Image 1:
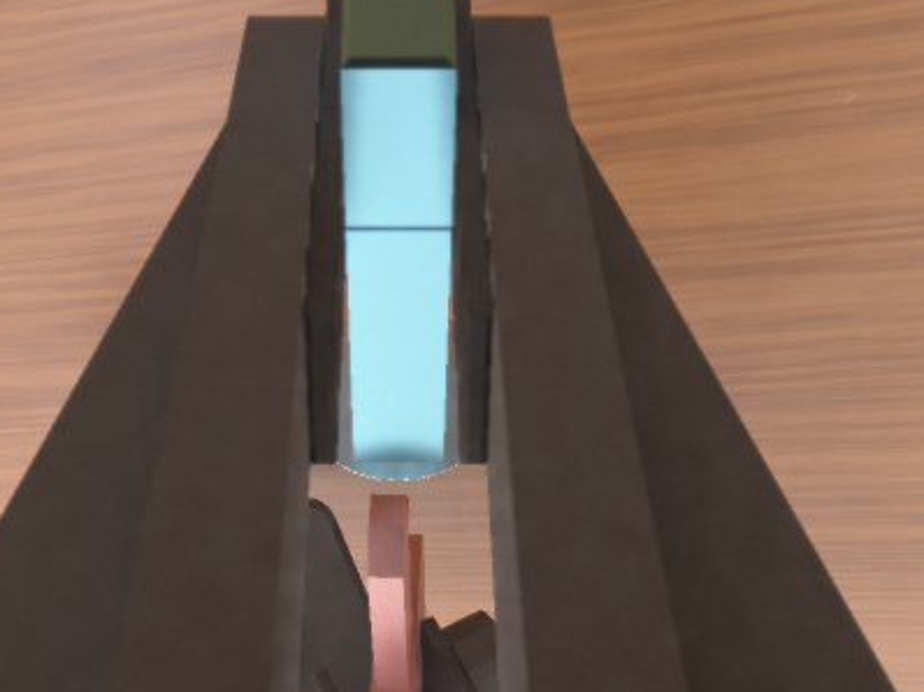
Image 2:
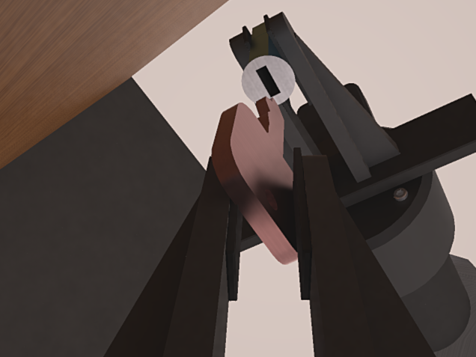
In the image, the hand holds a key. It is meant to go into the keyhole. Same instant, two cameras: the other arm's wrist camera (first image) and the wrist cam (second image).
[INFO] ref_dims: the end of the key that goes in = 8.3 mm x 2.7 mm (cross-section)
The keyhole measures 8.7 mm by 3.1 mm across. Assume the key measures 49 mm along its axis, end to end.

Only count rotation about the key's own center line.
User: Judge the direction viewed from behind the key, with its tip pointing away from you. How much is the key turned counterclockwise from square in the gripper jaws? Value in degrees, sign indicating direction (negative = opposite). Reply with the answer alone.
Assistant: 31

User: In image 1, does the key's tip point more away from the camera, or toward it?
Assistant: toward

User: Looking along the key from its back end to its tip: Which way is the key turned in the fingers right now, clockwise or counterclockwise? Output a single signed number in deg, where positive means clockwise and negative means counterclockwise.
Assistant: -31

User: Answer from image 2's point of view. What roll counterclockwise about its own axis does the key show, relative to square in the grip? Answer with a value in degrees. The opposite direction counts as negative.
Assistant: 31
